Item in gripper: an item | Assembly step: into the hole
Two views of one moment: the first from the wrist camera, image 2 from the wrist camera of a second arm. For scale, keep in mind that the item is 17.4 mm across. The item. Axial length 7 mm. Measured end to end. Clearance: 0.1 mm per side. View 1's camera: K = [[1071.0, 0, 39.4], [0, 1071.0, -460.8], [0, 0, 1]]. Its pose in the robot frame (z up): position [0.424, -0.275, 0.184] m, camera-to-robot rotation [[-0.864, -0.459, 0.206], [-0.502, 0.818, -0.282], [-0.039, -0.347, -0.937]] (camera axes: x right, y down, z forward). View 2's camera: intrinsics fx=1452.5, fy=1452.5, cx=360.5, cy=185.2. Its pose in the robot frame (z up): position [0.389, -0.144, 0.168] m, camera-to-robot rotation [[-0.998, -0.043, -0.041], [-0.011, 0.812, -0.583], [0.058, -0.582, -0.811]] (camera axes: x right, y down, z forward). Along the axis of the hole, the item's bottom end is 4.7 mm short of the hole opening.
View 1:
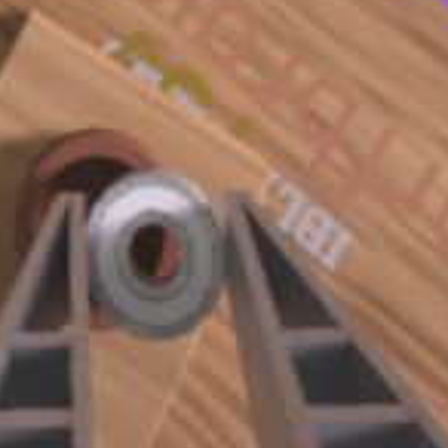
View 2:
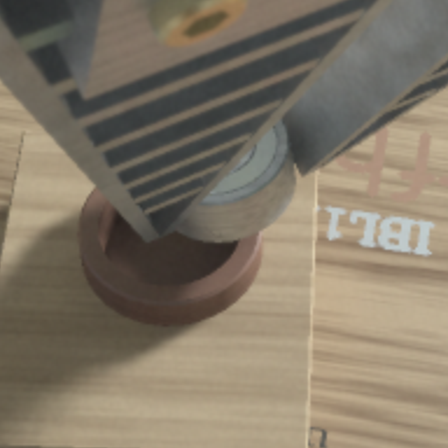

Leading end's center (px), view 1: [155, 246]
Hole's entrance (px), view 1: [98, 230]
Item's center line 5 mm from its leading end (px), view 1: [154, 252]
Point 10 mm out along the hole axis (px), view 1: [99, 251]
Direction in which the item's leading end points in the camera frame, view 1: [0.12, 0.44, 0.89]
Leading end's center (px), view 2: [225, 184]
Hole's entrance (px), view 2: [170, 225]
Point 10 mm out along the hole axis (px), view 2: [166, 177]
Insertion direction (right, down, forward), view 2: [-0.06, 0.58, 0.81]
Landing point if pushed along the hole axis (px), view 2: [225, 206]
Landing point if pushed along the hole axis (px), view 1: [153, 236]
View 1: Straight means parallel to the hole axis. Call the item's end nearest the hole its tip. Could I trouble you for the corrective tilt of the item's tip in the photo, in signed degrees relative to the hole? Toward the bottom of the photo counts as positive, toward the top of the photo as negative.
-6°
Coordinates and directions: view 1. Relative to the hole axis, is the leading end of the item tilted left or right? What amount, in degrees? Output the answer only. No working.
Right, 5 degrees
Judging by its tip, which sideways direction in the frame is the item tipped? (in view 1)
Right
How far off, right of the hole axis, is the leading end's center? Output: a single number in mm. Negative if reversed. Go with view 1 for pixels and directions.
7.3
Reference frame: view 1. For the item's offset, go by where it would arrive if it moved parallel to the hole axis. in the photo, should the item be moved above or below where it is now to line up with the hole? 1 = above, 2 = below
1
